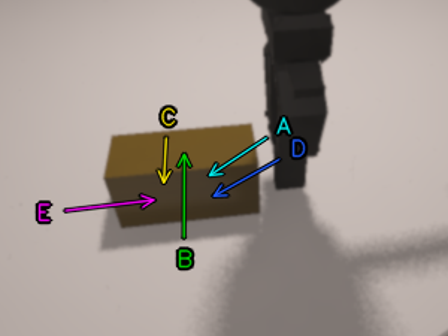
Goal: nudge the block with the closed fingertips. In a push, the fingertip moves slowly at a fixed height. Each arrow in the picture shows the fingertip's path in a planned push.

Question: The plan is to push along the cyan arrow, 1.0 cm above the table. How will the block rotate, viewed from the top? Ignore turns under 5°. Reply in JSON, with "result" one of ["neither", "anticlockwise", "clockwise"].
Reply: {"result": "clockwise"}
